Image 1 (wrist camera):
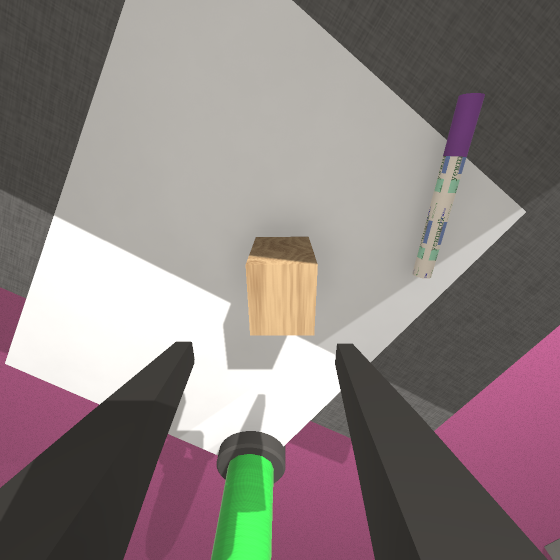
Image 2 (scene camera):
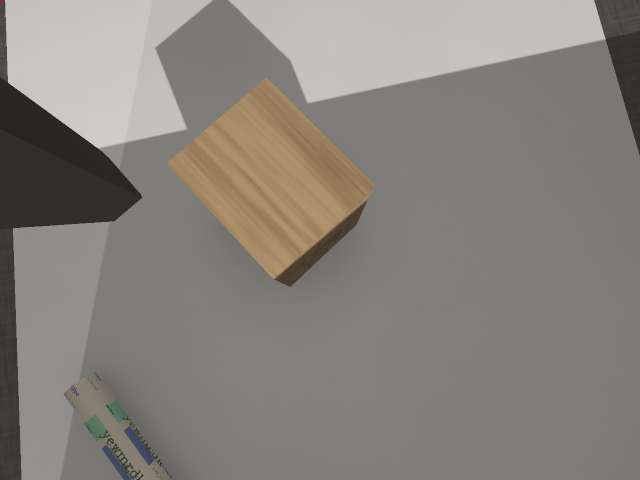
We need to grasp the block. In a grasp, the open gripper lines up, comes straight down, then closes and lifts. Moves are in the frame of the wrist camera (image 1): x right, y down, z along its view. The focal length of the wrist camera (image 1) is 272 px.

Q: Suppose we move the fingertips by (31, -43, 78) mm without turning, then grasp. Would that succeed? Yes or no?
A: No

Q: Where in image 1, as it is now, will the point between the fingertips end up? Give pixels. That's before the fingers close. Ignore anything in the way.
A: (305, 277)
